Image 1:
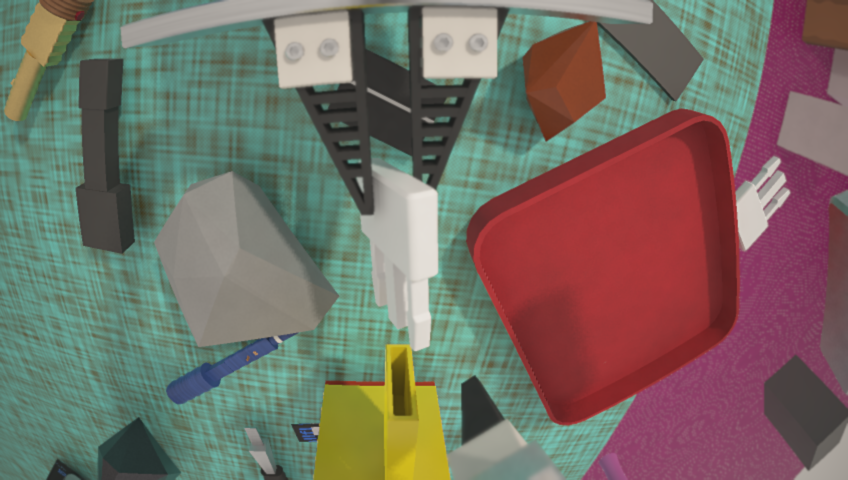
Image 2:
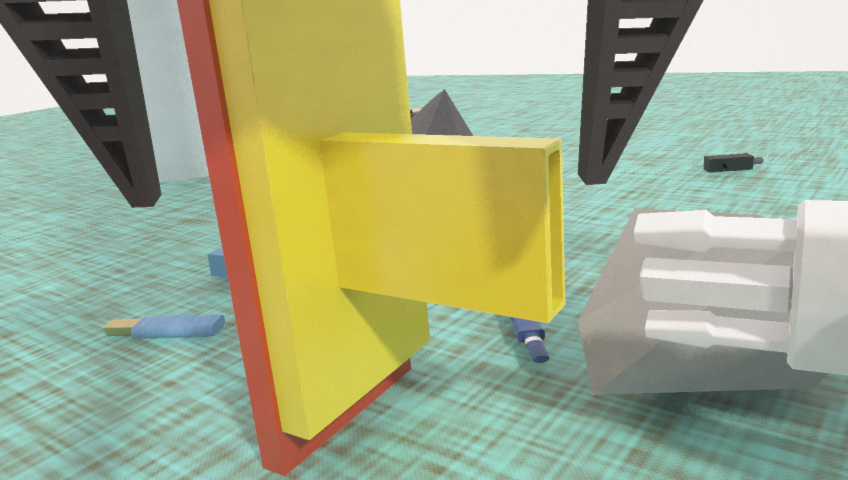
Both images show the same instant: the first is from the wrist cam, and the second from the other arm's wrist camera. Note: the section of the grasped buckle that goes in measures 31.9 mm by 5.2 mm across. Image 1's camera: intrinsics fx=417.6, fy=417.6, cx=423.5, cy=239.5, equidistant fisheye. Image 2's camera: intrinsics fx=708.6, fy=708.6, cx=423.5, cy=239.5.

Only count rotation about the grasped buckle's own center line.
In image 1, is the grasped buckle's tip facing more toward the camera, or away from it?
away
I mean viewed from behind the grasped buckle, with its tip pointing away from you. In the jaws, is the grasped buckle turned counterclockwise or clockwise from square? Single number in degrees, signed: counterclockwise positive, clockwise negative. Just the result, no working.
24.2
